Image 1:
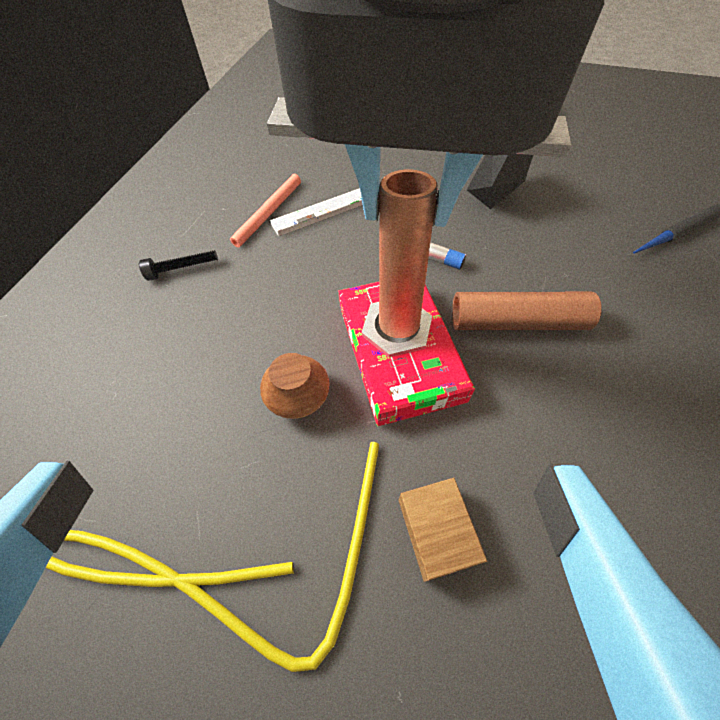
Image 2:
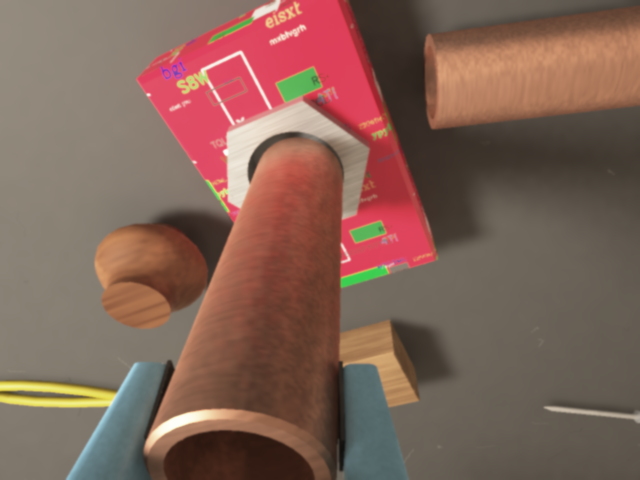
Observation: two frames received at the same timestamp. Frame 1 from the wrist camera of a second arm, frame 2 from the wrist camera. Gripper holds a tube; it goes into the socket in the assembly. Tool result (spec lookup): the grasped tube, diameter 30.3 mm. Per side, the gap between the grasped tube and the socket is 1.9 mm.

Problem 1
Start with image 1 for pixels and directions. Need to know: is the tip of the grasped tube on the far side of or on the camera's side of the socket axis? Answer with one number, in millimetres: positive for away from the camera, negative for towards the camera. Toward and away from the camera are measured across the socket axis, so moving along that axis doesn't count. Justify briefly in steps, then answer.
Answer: Image 1: tip at (399, 322), socket at (397, 323)
Image 2: tip at (299, 179), socket at (295, 176)
Let g be the gap along the axis, d the offset away from image 1's camera, and s the offset to the right in image 1
s ≈ 1.5 mm
In image 1 it looks 1.0 mm out along the axis: 0.6 g + 0.8 d = 1.0
In image 2 it looks 0.8 mm out along the axis: 0.52 g - 0.85 d - 0.13 s = 0.8
Solving: g = 1.8 mm, d = -0.1 mm
Answer: -0.1
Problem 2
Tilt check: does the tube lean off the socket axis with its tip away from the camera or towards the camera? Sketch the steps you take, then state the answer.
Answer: If it were straight, the tube would be seen about 37° from end-on
It's seen about 43° from end-on
Its tail end leans 43 - 37 = 6° away from the camera, so its tip points towards the camera
Answer: Towards
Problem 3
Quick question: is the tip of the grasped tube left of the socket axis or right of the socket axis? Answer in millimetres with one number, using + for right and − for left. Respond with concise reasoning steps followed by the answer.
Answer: Tip at (399, 322), socket at (397, 323)
Gap along the axis ≈ 1.8 mm
Pushed straight in, it lands at (399, 324)
Its miss has a component of 2.0 px right
Scale that way ≈ 1.34 px/mm
Offset = 2.0 / 1.34 = 1.5 mm
Answer: 1.5
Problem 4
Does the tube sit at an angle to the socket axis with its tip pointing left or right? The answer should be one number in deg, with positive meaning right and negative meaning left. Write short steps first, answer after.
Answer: Tip at (399, 322)
50 mm back along its center line: (403, 269)
If it were straight, that would be at (404, 275)
The difference has a component of 2.3 px left
At about 1.58 px/mm, that's 2.3 / 1.58 = 1.5 mm
Its tail end leans asin(1.5 / 50) = 2° that way, so its tip points right
Answer: 2
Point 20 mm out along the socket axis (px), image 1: (399, 306)
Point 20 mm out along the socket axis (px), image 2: (291, 208)
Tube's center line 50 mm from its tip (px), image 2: (282, 262)
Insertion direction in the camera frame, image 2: [0.02, -0.63, 0.78]
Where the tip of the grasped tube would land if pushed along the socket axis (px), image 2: (299, 176)
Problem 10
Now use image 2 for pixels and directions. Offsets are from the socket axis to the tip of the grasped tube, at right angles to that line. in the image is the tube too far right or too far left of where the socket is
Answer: too far right
